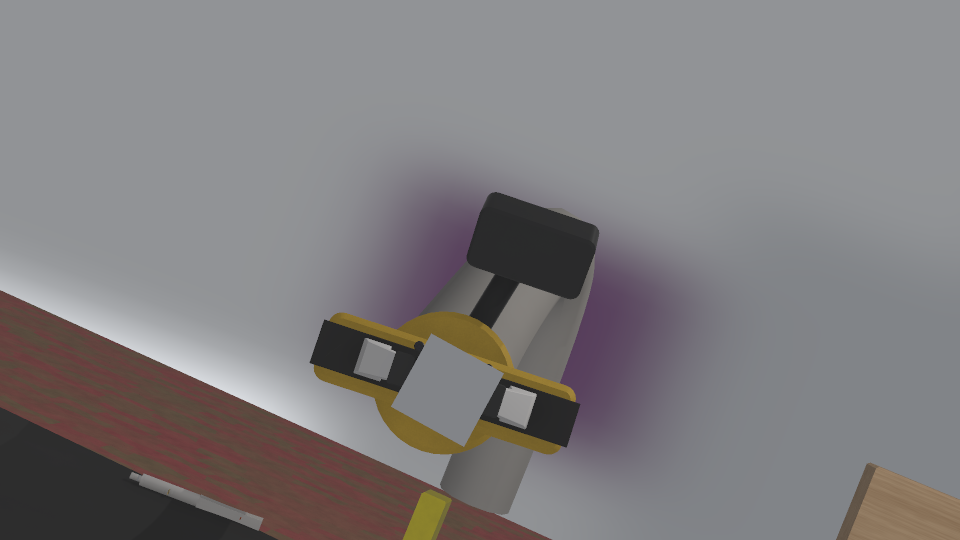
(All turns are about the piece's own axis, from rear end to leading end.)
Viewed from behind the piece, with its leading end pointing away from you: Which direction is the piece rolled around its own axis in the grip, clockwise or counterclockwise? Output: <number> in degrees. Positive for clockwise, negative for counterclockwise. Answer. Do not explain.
-11
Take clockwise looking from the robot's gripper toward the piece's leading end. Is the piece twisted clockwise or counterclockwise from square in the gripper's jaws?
counterclockwise
